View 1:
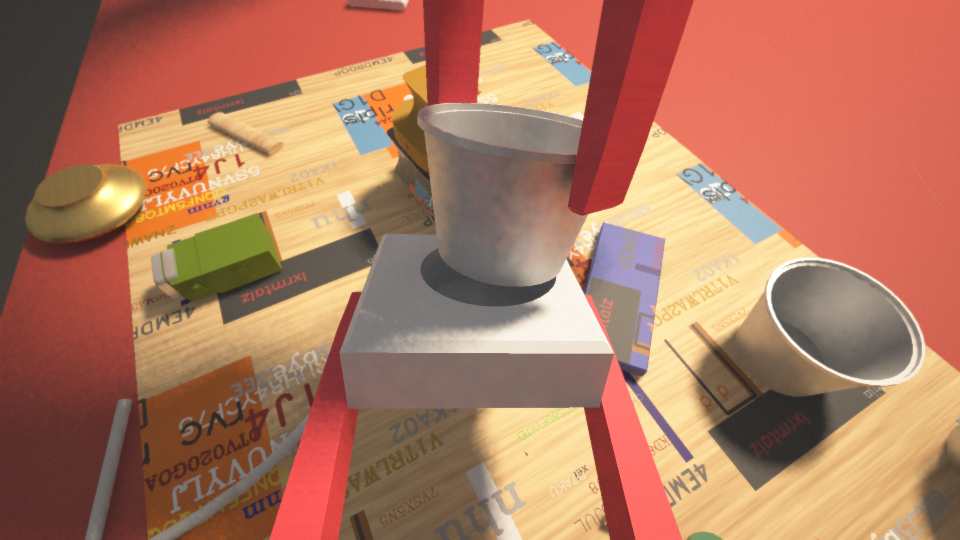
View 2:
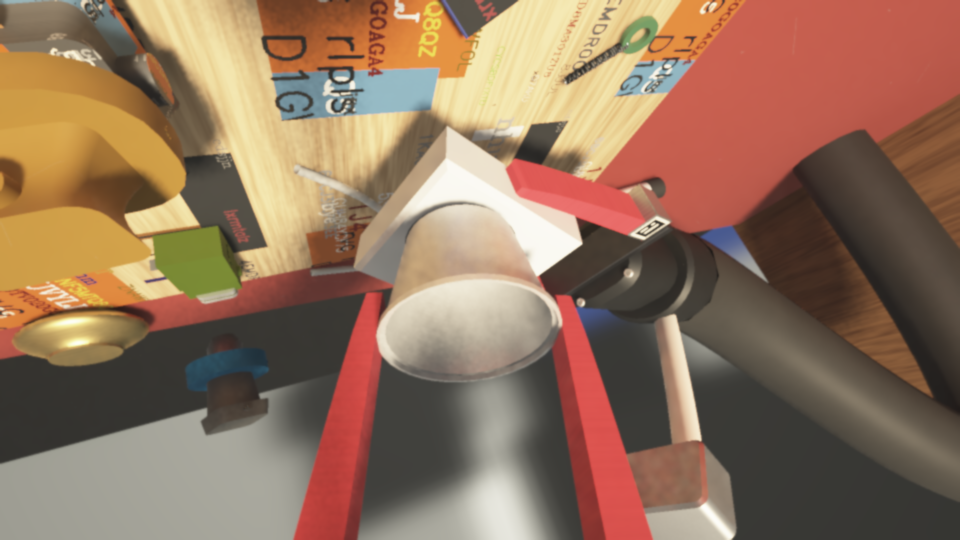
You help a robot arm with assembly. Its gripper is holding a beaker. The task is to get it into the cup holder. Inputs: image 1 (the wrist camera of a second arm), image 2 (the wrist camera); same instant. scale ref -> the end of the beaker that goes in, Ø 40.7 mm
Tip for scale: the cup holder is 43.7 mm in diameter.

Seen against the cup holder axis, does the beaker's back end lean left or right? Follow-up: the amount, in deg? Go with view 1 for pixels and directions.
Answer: right, 4 deg
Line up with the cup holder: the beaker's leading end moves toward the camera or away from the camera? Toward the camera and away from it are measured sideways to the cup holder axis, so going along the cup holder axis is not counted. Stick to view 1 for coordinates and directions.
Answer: toward
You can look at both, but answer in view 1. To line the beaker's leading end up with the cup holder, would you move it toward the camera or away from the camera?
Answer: toward
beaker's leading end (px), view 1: [500, 251]
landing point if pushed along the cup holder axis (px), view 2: [460, 238]
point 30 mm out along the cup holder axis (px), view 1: [494, 177]
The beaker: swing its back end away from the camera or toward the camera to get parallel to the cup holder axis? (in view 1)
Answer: away
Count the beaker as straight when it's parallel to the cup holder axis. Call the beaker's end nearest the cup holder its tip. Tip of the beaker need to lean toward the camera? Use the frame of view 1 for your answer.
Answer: Yes
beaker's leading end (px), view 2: [460, 247]
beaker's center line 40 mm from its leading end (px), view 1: [522, 124]
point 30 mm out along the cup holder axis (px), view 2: [461, 311]
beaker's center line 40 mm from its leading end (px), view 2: [470, 338]
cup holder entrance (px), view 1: [488, 268]
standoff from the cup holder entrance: 4.5 mm
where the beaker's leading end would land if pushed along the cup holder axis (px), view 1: [499, 263]
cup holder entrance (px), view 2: [461, 247]
